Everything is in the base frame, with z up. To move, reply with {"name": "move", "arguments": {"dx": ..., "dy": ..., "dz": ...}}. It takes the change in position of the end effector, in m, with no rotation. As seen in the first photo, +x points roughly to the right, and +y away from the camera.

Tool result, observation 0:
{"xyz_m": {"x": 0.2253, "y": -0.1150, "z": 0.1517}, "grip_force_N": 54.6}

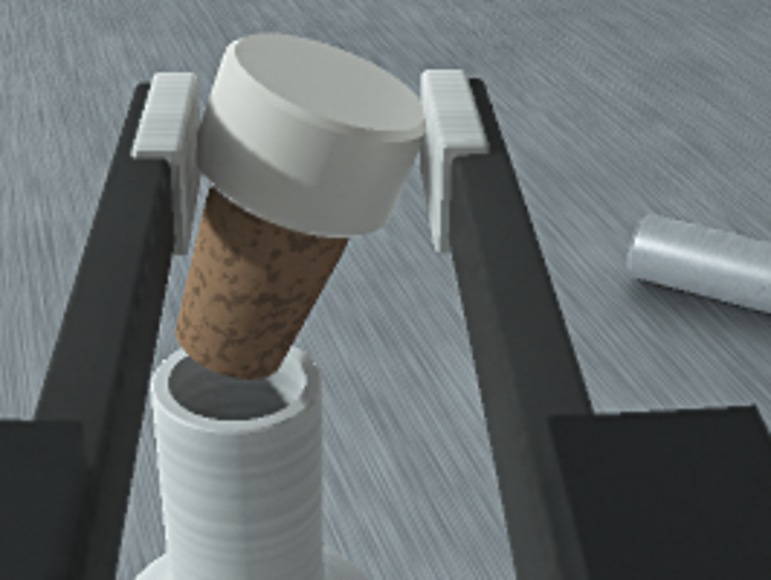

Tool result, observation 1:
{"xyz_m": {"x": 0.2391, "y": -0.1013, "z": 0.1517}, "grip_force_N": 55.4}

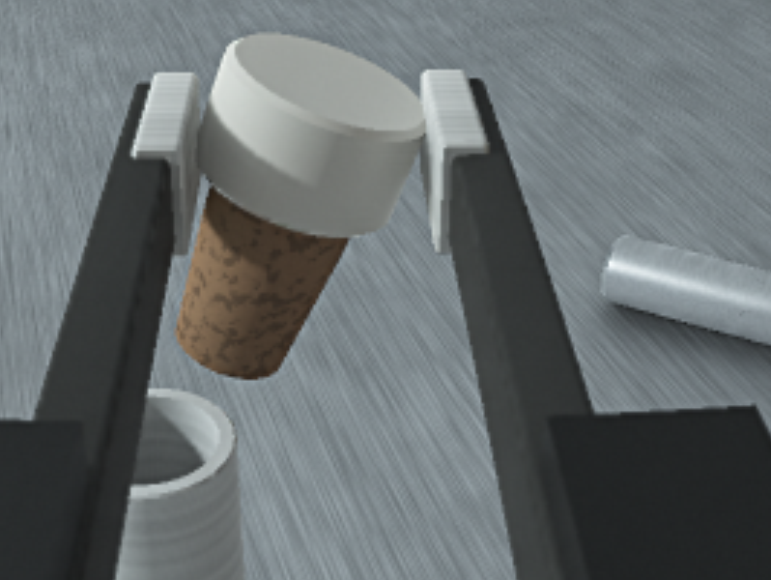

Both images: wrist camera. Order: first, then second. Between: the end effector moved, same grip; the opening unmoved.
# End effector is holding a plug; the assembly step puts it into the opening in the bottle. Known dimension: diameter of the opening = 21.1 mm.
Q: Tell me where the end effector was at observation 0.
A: {"x": 0.2253, "y": -0.1150, "z": 0.1517}
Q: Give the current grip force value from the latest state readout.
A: 55.4 N
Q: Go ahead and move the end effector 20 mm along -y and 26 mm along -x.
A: {"name": "move", "arguments": {"dx": -0.0260, "dy": -0.0200, "dz": 0.0000}}
